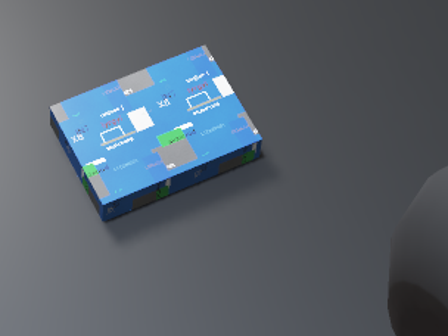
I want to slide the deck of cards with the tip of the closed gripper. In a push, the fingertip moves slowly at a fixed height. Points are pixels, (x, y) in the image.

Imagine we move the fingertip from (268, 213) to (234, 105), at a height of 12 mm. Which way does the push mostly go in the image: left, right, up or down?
up

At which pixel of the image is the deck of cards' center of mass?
(154, 131)

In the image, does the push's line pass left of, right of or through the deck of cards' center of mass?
Right of it

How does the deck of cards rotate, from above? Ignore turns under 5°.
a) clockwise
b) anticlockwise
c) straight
b
